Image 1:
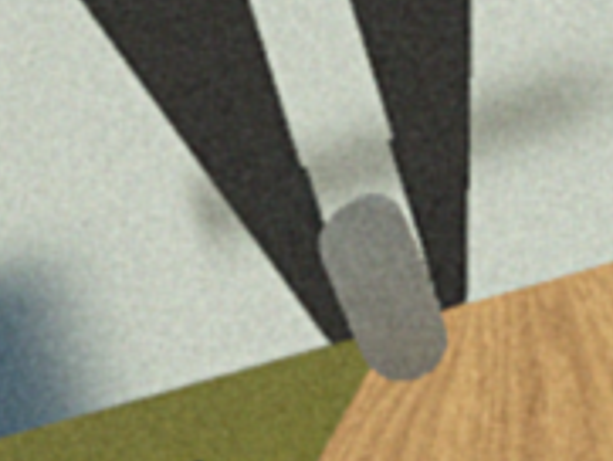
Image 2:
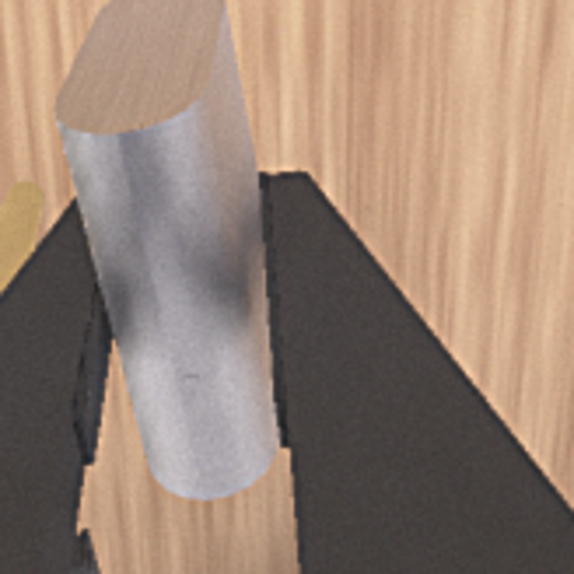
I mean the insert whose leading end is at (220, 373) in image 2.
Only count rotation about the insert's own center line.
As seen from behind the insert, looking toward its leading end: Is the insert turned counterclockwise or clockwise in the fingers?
Clockwise
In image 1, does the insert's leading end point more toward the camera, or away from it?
Toward
